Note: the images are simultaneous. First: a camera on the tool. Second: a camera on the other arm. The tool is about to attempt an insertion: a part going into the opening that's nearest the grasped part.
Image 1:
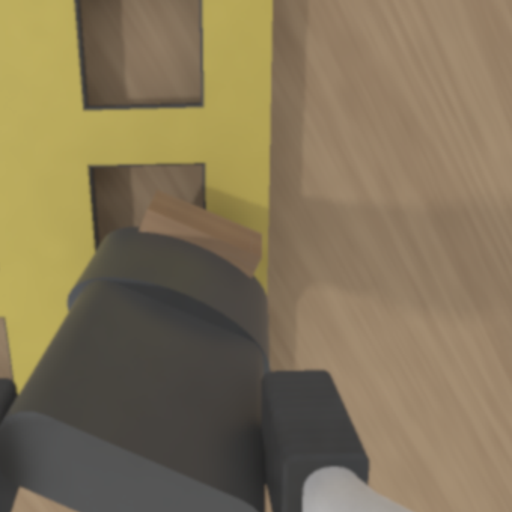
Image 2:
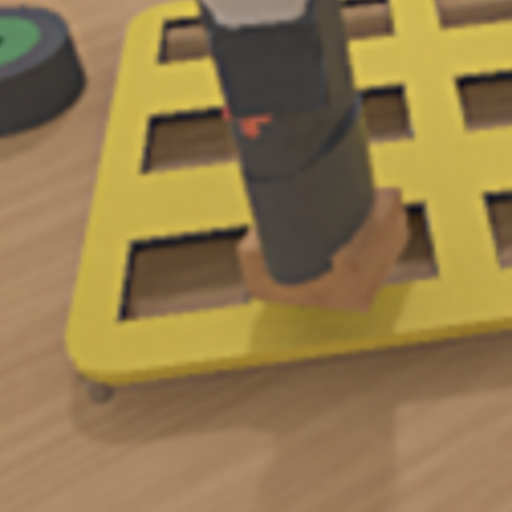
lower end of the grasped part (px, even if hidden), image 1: (189, 255)
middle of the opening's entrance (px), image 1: (148, 219)
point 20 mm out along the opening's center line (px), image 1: (140, 251)
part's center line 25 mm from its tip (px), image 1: (175, 306)
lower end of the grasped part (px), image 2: (333, 271)
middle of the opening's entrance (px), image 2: (370, 245)
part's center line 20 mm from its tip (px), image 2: (316, 196)
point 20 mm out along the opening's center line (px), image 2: (359, 177)
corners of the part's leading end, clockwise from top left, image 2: (302, 234), (405, 242), (367, 312), (256, 301)
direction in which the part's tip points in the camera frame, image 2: [0.09, 0.77, 0.63]
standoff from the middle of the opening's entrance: 2.6 mm
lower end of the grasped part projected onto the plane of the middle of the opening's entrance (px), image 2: (334, 279)
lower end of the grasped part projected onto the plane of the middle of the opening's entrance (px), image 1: (189, 251)

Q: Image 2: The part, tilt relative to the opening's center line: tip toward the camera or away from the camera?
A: toward

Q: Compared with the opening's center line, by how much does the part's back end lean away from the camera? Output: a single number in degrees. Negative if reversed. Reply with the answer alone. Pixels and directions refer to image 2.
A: 6

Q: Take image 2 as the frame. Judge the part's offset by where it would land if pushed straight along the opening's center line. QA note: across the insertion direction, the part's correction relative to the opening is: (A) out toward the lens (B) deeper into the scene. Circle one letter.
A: B

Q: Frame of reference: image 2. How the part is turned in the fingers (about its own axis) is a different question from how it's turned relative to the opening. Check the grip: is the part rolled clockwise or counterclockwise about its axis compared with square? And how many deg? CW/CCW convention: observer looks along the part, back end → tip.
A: clockwise, 23°

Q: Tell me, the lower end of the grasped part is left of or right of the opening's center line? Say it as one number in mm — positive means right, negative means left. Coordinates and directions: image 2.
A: -9.7

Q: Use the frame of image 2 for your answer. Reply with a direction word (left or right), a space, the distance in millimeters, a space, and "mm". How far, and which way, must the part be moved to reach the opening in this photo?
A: right 9.7 mm

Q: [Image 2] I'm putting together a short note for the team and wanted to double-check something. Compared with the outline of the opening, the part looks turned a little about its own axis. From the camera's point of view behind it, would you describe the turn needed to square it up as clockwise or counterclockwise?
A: Counterclockwise

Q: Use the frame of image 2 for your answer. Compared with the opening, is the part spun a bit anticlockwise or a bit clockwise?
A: clockwise
